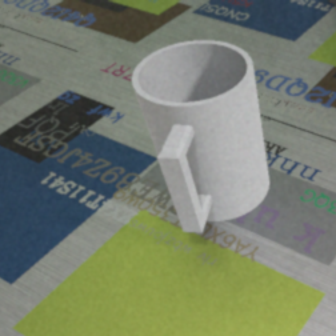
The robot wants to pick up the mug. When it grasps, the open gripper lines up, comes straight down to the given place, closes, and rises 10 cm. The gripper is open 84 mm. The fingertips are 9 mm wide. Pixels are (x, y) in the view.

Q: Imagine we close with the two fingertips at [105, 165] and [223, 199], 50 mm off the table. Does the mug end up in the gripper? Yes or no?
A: Yes
